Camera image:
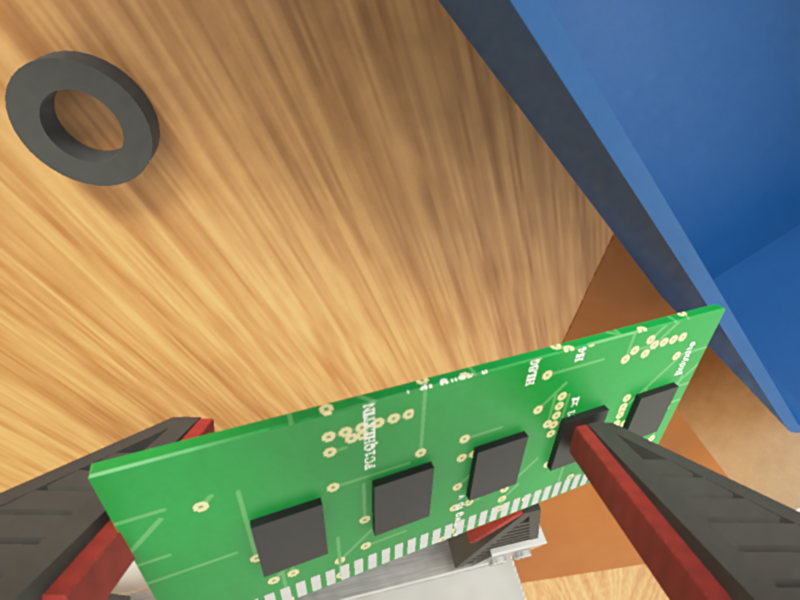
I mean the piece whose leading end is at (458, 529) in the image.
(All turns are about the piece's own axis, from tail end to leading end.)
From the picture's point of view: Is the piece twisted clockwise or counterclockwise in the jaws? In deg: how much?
Counterclockwise, 21.6°
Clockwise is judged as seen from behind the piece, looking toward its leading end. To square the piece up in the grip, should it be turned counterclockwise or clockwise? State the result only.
Clockwise
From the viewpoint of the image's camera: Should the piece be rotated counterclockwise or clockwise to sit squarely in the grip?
Clockwise
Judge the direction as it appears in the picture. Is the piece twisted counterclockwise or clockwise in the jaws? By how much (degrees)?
Counterclockwise, 21.6°
